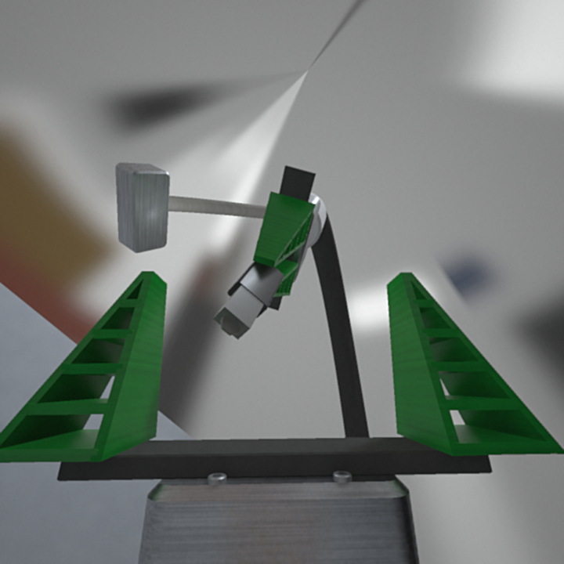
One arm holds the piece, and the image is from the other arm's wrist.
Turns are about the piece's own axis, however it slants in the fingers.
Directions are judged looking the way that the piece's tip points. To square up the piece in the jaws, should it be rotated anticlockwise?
No
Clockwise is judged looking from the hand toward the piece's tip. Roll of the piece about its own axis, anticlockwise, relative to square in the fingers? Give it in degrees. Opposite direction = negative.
28
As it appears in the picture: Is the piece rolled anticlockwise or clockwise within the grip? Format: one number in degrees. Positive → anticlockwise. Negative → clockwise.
-28
